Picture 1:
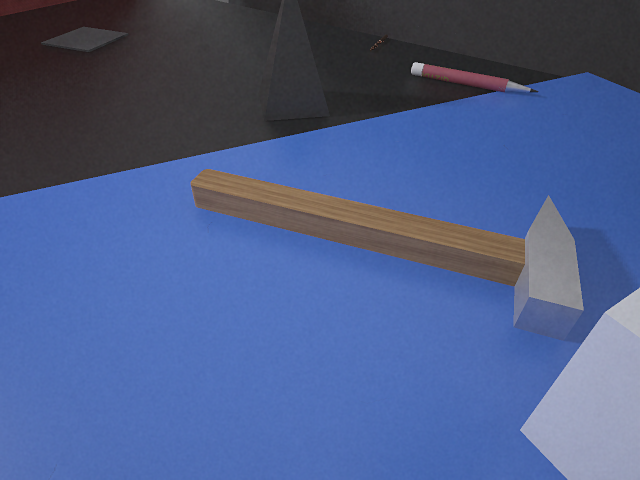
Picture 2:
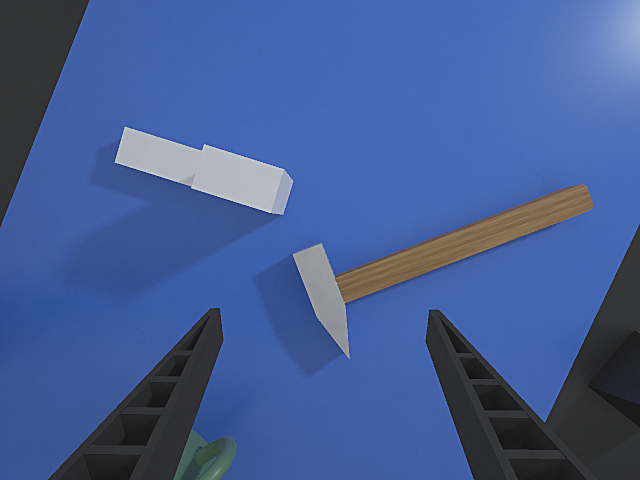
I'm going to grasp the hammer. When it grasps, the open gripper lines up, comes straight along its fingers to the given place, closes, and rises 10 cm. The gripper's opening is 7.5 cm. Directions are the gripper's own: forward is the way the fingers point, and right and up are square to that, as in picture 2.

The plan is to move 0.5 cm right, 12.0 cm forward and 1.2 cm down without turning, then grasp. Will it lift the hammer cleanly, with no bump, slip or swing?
No.

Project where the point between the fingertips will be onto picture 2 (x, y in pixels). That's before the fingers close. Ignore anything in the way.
(332, 233)

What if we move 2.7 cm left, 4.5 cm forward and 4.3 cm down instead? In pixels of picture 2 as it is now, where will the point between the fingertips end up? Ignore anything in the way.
(270, 344)

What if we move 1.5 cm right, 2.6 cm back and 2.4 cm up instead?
(378, 307)
